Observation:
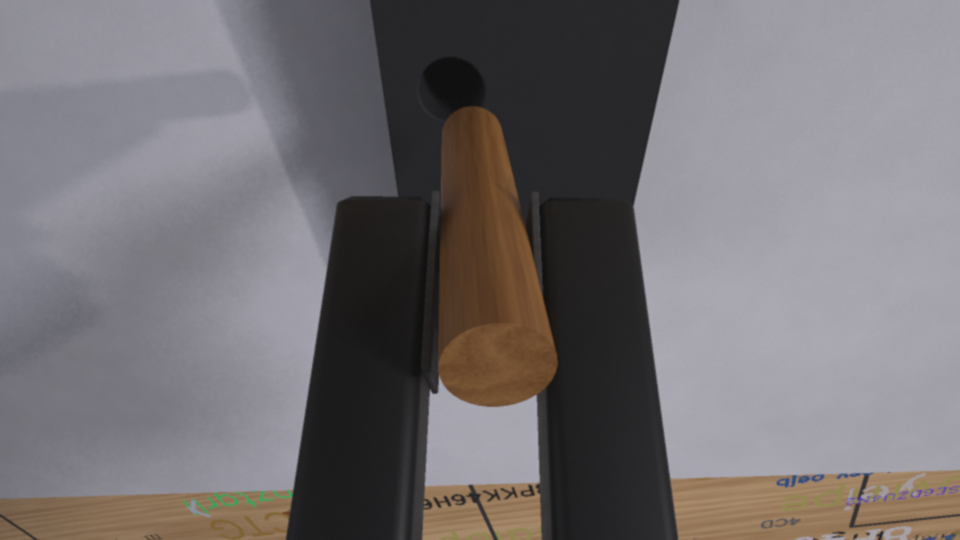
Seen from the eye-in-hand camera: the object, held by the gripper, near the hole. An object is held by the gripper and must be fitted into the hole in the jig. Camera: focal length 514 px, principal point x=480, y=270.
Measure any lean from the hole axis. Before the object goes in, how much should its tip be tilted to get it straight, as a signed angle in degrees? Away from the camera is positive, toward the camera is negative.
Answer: -7°
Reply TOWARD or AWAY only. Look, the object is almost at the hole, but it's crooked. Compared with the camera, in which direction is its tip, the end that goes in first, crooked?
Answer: AWAY
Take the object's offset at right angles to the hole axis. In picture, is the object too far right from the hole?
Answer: Yes
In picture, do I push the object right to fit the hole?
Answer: No
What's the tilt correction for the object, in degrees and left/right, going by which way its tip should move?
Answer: 3° right
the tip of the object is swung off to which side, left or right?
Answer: left
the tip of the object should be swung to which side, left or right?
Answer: right
